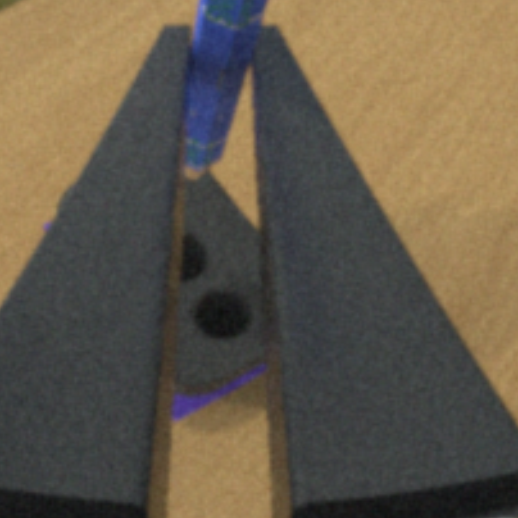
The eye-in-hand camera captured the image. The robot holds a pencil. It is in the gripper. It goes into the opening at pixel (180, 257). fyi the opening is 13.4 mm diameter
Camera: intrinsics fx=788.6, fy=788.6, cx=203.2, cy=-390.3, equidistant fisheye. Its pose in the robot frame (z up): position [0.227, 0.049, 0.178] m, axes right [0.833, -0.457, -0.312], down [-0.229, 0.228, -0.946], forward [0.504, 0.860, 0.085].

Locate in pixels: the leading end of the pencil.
(190, 179)

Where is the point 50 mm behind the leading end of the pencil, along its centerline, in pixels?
(214, 79)

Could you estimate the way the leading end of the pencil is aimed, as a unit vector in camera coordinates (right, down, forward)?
[-0.09, 0.88, 0.46]

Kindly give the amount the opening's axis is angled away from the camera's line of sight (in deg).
15.5°

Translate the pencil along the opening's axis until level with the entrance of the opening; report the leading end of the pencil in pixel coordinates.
(188, 221)

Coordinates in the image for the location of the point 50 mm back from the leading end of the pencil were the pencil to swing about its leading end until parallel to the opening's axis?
(197, 78)

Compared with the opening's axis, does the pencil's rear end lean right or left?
Right

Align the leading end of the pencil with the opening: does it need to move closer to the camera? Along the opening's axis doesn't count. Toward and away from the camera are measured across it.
Yes

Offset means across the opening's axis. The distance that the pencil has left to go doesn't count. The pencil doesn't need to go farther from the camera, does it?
No, it doesn't.

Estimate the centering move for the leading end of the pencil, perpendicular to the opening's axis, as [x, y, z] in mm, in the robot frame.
[-7.3, -6.1, -4.7]

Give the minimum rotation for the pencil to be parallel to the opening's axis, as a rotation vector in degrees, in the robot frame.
[-2, -2, -2]
